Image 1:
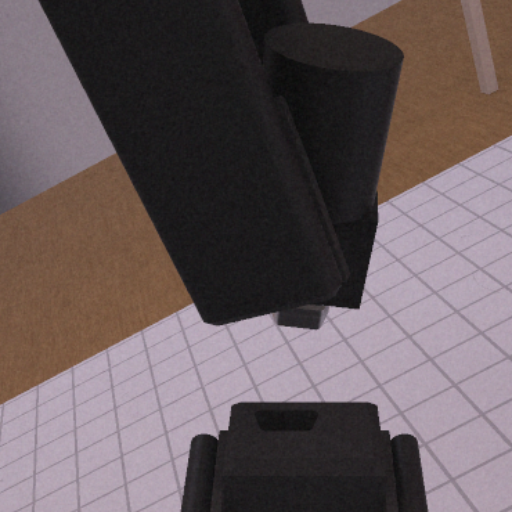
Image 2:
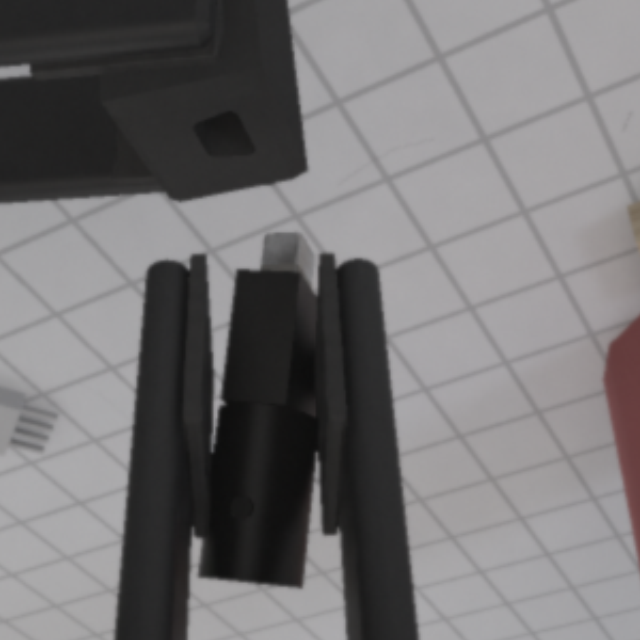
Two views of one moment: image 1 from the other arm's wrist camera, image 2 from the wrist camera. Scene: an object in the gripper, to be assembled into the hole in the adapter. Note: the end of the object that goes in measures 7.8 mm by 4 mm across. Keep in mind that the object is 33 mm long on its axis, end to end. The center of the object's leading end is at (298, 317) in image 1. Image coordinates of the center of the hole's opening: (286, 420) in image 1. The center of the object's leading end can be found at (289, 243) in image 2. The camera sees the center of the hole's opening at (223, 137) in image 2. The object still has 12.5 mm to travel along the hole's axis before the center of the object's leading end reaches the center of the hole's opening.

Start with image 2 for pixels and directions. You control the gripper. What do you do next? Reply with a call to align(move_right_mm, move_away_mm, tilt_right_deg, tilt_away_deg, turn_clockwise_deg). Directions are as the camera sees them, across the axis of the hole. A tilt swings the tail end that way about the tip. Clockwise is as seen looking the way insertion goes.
align(-5.5, -0.5, 12, -9, -2)
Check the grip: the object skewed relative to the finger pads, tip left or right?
right
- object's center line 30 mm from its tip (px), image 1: (330, 80)
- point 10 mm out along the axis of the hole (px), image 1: (285, 355)
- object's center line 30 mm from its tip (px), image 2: (254, 549)
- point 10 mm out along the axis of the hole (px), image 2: (231, 223)
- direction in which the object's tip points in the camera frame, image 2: [0.10, -0.97, 0.21]
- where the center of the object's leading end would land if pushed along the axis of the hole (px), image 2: (277, 134)
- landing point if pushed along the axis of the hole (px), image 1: (298, 399)
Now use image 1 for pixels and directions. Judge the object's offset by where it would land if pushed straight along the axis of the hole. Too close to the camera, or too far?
Too far.
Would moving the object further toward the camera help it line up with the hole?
Yes
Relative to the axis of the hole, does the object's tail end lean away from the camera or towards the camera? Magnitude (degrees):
towards, 14°
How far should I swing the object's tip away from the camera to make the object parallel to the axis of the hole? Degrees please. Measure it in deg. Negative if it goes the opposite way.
-14
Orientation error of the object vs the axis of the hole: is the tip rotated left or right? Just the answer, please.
left
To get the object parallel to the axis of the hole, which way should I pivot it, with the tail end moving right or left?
left
